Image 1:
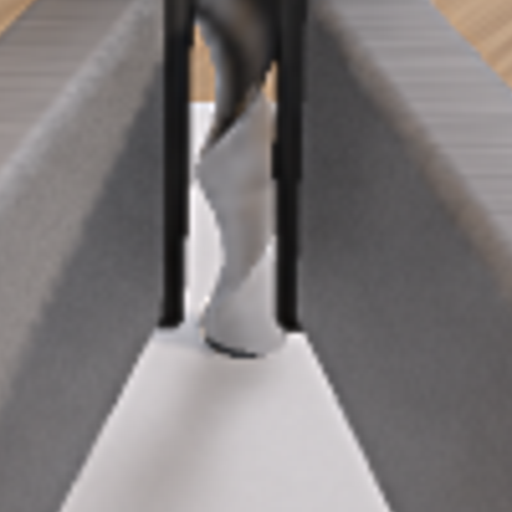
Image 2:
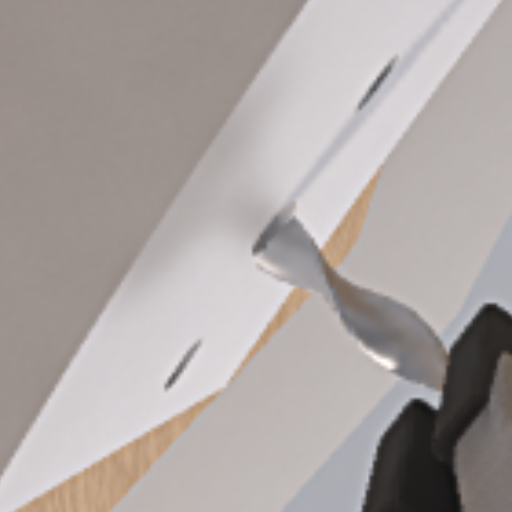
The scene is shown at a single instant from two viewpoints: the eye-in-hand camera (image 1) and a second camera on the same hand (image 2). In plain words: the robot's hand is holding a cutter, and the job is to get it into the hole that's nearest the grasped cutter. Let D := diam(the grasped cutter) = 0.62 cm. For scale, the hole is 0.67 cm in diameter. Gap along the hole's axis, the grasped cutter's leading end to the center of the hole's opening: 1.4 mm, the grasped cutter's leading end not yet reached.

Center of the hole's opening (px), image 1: x=243, y=321
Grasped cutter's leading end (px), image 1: x=243, y=336
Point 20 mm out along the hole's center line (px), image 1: x=245, y=128
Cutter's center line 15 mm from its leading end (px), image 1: x=239, y=193
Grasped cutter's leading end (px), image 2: x=274, y=241
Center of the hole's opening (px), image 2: x=275, y=228
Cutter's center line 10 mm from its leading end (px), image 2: x=354, y=304
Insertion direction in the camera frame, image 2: [-0.77, -0.63, 0.01]
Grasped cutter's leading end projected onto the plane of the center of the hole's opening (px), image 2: x=264, y=232
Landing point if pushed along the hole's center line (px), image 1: x=243, y=348
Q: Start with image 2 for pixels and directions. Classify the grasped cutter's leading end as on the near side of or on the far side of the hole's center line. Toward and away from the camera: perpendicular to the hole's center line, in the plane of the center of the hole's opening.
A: Near side
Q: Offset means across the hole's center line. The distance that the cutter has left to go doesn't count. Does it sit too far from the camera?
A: No.
